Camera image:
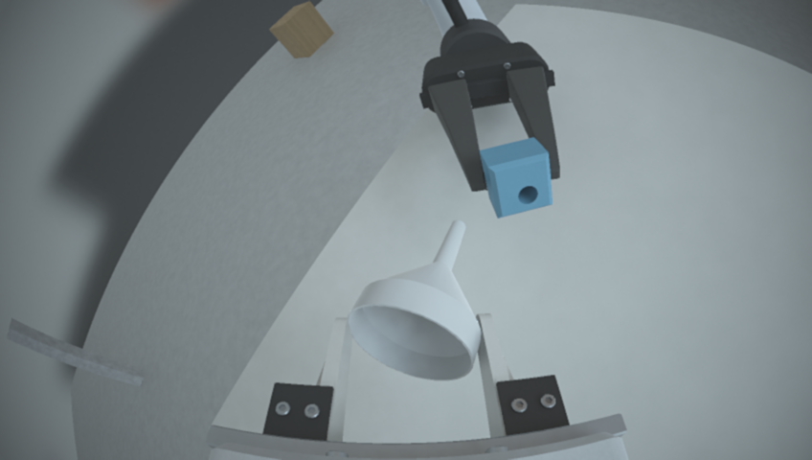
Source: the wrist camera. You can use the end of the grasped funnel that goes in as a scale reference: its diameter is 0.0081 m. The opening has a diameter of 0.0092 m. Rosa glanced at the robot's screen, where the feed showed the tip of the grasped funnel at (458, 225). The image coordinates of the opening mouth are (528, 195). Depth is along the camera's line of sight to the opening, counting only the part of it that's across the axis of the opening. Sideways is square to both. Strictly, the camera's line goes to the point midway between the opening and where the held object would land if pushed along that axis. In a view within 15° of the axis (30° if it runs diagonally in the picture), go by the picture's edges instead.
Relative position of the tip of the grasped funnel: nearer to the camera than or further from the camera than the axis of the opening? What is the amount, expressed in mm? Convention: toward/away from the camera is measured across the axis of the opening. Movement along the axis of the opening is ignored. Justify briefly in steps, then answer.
Tip at (458, 225), opening at (528, 195)
Gap along the axis ≈ 1.4 mm
Pushed straight in, it lands at (458, 224)
Its miss has a component of 0.1 px further from the camera
Scale that way ≈ 1.89 px/mm
Offset = 0.1 / 1.89 = 0.1 mm
Answer: 0.1 mm further

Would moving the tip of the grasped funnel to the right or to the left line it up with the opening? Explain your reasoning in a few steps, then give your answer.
Tip at (458, 225), opening at (528, 195)
Gap along the axis ≈ 1.4 mm
Pushed straight in, it lands at (458, 224)
Its miss has a component of 76.2 px to the left
Scale that way ≈ 2.27 px/mm
Offset = 76.2 / 2.27 = 33.6 mm
Answer: Right

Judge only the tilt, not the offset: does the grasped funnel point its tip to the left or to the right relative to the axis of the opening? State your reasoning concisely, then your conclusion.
Tip at (458, 225)
50 mm back along its center line: (421, 316)
If it were straight, that would be at (477, 313)
The difference has a component of 54.5 px to the left
At about 2.94 px/mm, that's 54.5 / 2.94 = 18.5 mm
Its back end leans asin(18.5 / 50) = 22° that way, so its tip points to the right
Answer: Right

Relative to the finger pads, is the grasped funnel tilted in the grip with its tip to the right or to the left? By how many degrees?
21 deg right

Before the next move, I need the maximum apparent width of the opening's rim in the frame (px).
21

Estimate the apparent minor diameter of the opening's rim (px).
17

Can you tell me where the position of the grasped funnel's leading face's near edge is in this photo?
(455, 220)

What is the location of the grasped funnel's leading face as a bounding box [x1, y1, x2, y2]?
[451, 220, 465, 231]

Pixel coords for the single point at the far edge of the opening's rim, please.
(530, 203)

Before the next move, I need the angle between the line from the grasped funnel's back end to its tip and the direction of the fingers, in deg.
22

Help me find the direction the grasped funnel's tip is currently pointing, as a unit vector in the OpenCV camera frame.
[0.35, -0.63, 0.69]
